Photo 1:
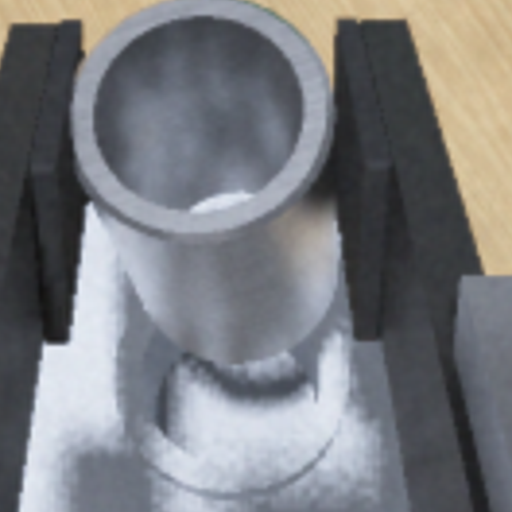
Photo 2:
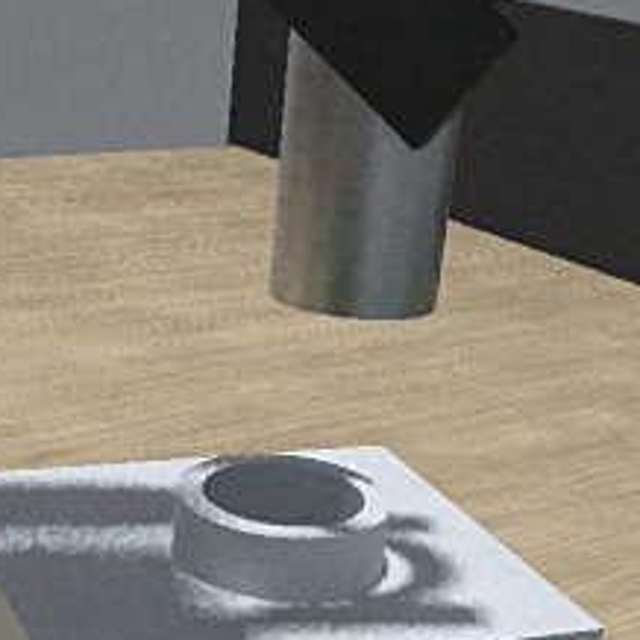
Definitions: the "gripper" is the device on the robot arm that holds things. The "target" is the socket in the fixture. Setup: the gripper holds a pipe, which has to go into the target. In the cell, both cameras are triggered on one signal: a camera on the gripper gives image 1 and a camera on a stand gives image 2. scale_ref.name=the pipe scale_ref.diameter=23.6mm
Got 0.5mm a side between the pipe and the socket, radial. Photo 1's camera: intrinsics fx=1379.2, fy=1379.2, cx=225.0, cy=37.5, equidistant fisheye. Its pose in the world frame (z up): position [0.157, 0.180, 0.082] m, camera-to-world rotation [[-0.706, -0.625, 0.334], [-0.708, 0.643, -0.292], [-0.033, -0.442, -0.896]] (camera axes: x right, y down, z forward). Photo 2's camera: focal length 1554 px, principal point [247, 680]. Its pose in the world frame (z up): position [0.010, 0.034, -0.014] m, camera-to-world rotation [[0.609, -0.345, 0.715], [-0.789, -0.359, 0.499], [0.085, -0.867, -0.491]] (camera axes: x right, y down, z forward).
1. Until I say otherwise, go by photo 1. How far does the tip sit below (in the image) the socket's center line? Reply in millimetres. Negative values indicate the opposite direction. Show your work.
Tip at [237, 266], socket at [230, 375]
Gap along the axis ≈ 30.3 mm
Pushed straight in, it lands at [243, 329]
Its miss has a component of 46.2 px up in the image
Scale that way ≈ 7.04 px/mm
Offset = 46.2 / 7.04 = 6.6 mm
Answer: -6.6
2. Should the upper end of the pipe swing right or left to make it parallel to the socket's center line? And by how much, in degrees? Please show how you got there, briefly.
Tip at [237, 266]
30 mm back along its center line: [214, 177]
If it were straight, that would be at [229, 176]
The difference has a component of 15.2 px left
At about 10.32 px/mm, that's 15.2 / 10.32 = 1.5 mm
Its upper end leans asin(1.5 / 30) = 3° that way, so its tip points right
Answer: right, 3°
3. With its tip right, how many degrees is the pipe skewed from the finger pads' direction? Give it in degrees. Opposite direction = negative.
5
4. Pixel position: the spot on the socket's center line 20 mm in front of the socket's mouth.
[225, 341]
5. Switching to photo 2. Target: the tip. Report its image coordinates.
[352, 298]
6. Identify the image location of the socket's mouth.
[283, 493]
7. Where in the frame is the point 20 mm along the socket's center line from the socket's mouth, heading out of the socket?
[296, 364]
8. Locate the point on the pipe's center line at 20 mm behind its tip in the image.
[368, 149]
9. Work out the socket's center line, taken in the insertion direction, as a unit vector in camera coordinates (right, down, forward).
[-0.08, 0.87, 0.49]
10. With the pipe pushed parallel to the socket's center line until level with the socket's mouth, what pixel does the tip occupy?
[328, 499]
